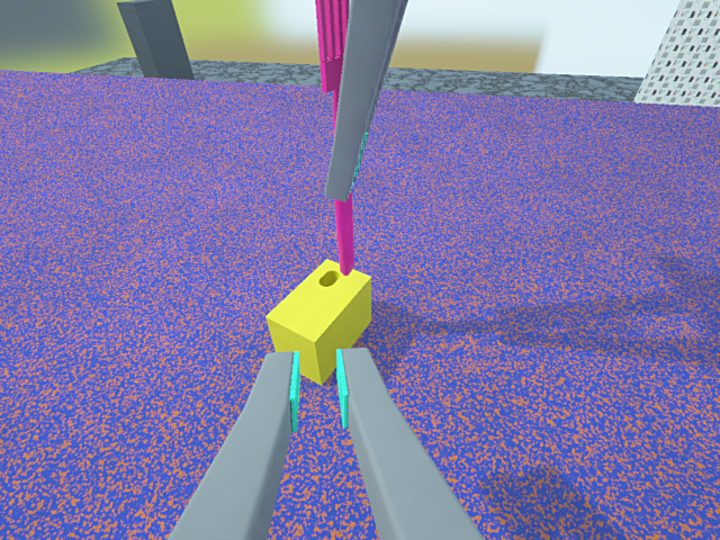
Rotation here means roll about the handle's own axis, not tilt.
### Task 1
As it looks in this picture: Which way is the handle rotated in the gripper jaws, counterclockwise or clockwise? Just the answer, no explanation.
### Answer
clockwise

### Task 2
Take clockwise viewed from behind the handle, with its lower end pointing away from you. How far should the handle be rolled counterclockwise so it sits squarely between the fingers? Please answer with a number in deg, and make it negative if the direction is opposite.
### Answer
18
